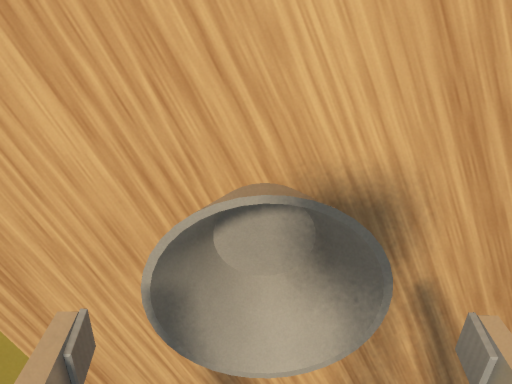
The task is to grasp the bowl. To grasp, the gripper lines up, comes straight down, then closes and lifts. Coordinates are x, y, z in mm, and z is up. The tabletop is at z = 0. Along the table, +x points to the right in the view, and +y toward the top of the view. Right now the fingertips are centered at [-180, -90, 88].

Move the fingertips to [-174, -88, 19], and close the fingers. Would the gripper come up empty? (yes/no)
yes
